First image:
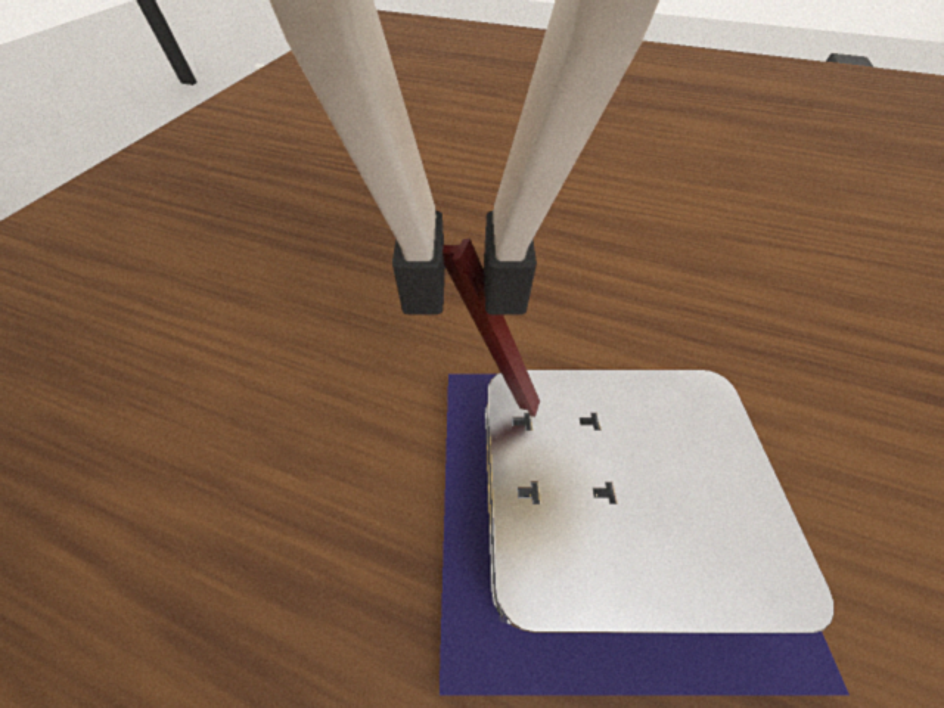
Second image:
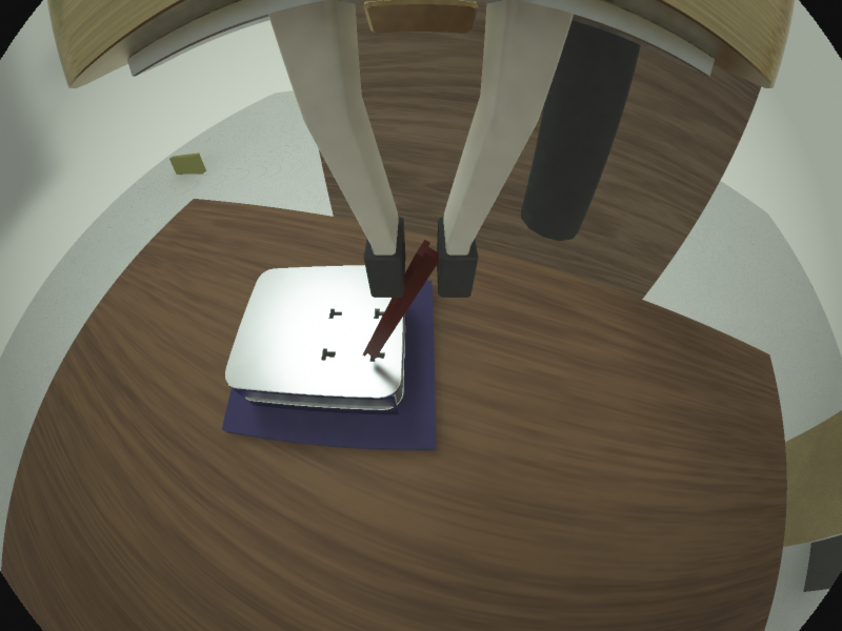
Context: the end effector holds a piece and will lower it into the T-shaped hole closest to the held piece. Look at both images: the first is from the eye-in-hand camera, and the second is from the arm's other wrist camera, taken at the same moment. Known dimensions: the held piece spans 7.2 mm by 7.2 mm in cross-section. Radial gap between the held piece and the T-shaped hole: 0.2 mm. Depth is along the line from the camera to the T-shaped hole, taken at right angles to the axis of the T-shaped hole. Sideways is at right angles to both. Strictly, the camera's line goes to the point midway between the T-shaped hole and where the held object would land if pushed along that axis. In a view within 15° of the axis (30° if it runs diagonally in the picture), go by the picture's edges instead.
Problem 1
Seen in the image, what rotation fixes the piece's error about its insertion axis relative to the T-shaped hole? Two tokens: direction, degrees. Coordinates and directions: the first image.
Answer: anticlockwise 22
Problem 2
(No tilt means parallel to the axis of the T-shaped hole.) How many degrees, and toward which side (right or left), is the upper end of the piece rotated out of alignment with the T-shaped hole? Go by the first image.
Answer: 21° to the left
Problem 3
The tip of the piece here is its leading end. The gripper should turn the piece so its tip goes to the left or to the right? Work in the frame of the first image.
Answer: So the tip goes to the left.
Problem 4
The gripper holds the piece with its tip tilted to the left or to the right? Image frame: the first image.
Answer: The tip is tilted to the right.
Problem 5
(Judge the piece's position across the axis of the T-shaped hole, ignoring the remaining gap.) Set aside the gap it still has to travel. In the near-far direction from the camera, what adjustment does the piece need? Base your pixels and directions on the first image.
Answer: Move it nearer the camera.
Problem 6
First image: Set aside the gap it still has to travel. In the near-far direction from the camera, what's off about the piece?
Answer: It's too far from the camera.
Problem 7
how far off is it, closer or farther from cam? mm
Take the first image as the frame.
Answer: farther, 3 mm
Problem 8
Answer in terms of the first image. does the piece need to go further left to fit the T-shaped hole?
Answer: yes
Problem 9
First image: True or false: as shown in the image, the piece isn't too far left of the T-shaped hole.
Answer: True
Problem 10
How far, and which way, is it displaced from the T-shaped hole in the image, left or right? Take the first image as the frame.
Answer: 1 mm right
